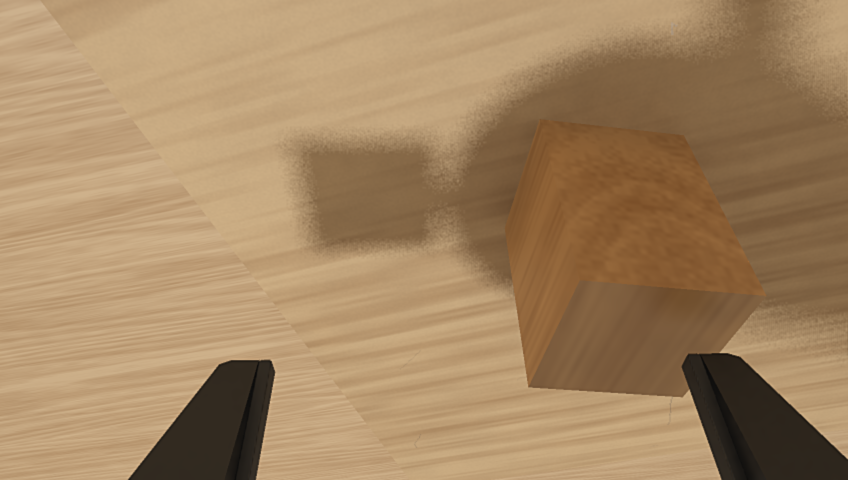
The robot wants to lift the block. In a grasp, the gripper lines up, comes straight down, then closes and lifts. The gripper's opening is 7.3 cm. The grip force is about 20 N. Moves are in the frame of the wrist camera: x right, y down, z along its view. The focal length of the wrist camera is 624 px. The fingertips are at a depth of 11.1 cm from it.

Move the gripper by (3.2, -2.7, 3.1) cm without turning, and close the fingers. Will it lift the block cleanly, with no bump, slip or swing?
Yes.
